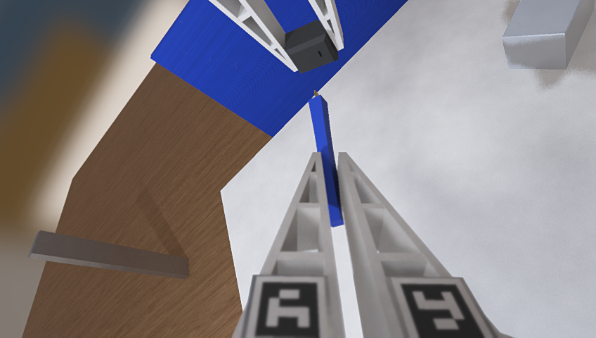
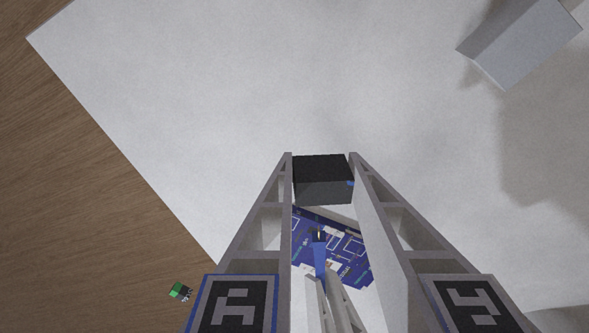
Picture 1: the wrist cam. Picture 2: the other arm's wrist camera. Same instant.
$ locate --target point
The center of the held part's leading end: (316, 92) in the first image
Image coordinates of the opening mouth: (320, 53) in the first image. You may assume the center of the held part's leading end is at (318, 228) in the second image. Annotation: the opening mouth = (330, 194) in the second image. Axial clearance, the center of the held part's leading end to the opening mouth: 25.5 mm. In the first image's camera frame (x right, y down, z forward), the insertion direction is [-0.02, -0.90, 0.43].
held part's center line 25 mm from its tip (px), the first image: (322, 130)
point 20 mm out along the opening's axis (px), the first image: (321, 80)
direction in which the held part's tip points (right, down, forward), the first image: [-0.09, -0.88, 0.46]
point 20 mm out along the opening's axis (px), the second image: (327, 222)
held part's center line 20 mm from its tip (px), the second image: (319, 251)
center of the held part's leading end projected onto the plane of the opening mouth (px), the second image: (321, 193)
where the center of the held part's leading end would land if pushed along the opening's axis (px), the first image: (314, 57)
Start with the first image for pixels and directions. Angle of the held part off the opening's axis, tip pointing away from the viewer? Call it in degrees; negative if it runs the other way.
2
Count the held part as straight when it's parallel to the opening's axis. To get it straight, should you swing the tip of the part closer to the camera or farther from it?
closer
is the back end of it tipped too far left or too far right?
right
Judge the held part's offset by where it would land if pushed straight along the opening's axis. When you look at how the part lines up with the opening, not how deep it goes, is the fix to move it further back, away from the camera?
No
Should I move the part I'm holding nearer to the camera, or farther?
I should move it nearer.
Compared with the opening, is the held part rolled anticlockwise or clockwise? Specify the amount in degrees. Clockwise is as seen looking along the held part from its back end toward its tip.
Hard to tell from this view: somewhere between 1 degree clockwise and 29 degrees anticlockwise. A closer look or another angle would help.
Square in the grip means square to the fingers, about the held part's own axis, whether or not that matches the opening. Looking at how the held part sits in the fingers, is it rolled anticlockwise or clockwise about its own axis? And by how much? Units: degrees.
Unclear from this view: somewhere between 20 degrees anticlockwise and 50 degrees anticlockwise. I'd look again from closer, or from another side.
